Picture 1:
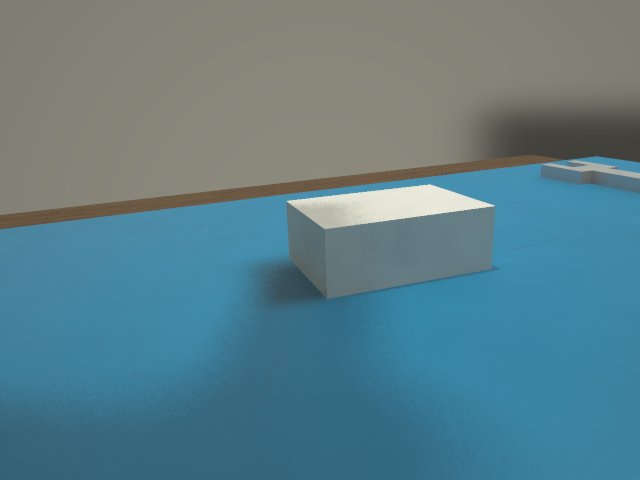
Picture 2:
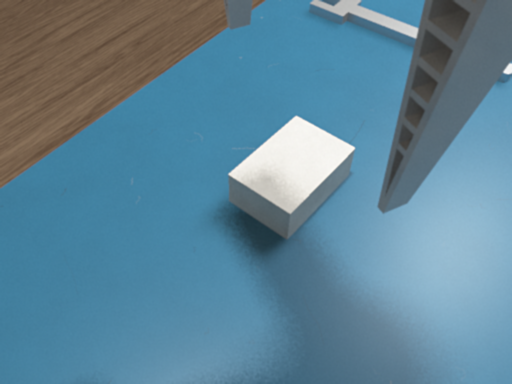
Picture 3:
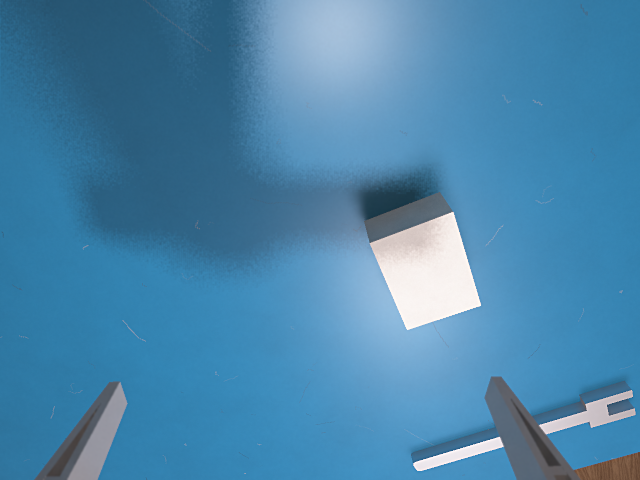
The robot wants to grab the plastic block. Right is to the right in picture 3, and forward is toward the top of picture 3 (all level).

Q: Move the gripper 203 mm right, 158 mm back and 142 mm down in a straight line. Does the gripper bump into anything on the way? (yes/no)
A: no
